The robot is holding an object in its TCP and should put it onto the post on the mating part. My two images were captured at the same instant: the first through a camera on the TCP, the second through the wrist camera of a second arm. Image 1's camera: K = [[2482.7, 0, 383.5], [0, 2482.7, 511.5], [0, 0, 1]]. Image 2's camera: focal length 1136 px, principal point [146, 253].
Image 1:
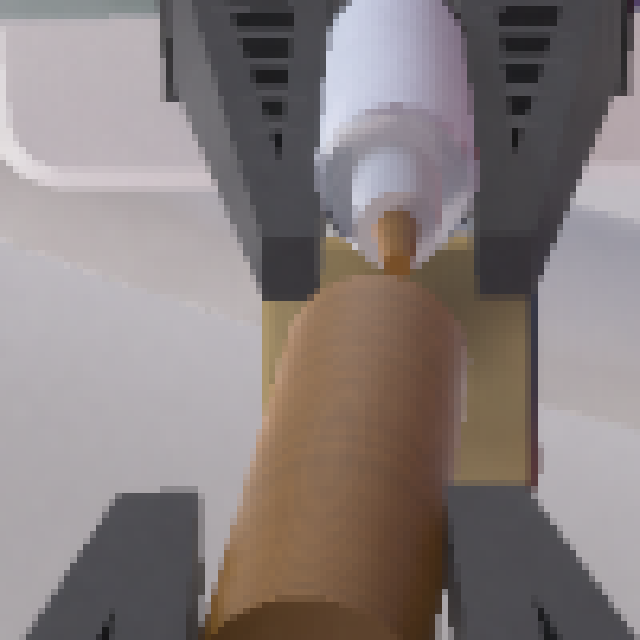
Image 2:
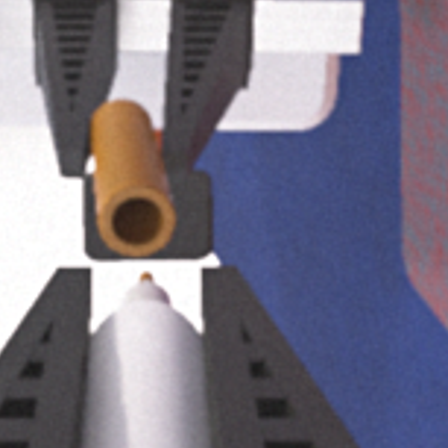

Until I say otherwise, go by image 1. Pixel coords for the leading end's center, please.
[377, 359]

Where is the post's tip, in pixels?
[397, 265]

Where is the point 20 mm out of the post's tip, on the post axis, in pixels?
[398, 375]

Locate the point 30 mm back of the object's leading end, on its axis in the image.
[330, 587]

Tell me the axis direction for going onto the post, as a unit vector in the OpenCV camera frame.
[0.00, -0.44, 0.90]

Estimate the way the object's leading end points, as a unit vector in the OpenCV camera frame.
[0.08, -0.44, 0.90]

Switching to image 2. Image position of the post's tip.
[146, 277]

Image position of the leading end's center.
[137, 221]

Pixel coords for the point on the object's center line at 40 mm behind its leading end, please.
[122, 132]

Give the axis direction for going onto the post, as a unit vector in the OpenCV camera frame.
[0.00, 0.42, -0.91]

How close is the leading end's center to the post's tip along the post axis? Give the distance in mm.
25.0 mm

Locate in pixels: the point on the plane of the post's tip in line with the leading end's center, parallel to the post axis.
[135, 300]

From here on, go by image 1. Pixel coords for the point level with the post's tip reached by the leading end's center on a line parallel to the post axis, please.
[378, 222]

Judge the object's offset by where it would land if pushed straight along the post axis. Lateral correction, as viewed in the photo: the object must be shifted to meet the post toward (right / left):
Right

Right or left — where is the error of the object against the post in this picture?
Left

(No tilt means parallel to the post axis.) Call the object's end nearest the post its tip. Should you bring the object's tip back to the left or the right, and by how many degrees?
The left, 4°

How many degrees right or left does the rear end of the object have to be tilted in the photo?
4° right.

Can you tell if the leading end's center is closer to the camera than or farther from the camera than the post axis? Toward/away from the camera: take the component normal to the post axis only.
closer

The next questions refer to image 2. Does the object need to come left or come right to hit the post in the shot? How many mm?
Right, 1.3 mm

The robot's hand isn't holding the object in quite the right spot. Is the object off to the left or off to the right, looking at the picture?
It's off to the left.
